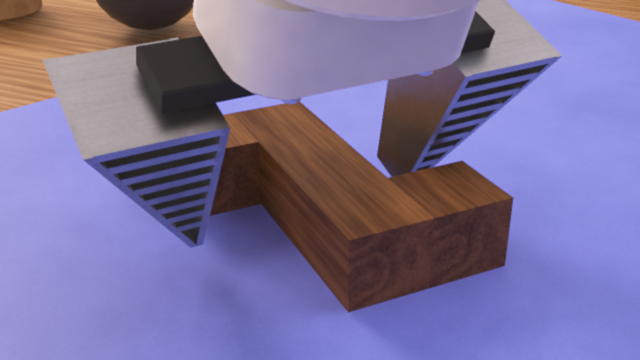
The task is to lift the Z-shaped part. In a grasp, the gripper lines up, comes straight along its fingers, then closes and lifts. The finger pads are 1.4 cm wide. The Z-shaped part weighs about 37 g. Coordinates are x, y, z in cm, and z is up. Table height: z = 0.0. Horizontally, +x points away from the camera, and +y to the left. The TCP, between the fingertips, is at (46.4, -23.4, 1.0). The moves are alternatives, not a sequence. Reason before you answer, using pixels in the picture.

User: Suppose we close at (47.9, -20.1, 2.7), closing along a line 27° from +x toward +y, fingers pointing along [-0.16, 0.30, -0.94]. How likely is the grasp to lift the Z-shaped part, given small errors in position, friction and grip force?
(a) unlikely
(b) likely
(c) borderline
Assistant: Open fingertips: (150, 86) and (219, 164)
Their height above the table: 2.7 cm
Way in: clear.
Between the pads: nothing. They close 0.4 cm short of it.
Answer: a

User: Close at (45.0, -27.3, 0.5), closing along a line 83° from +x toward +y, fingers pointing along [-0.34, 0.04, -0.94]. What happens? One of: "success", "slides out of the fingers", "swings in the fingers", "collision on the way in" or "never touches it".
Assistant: Open fingertips: (326, 230) and (556, 244)
Their height above the table: 0.5 cm
Way in: a finger hits the Z-shaped part at (332, 160).
Answer: collision on the way in

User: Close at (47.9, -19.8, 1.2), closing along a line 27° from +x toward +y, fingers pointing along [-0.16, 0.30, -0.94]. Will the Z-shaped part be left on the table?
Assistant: Open fingertips: (148, 130) and (214, 215)
Their height above the table: 1.2 cm
Way in: clear.
The fingers overlap it by 1.3 cm from their tips.
Width at the pads: 2.3 cm
Once gripped, the pads press on it head-on.
Weight: about 37 g
Center of mass: (320, 191)
The pads can hold that.
Answer: No

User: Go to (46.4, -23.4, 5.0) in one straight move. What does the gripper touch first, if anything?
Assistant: Path of the gripper's tip: (296, 197) to (293, 61)
Height above the table: 1.0 cm to 5.0 cm
Nothing is in the way.
Answer: Nothing

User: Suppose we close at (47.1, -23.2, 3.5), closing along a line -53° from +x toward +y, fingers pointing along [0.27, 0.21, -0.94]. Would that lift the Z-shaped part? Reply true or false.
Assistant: Open fingertips: (188, 135) and (372, 81)
Their height above the table: 3.5 cm
Way in: clear.
Between the pads: nothing. They close 1.2 cm short of it.
Answer: false
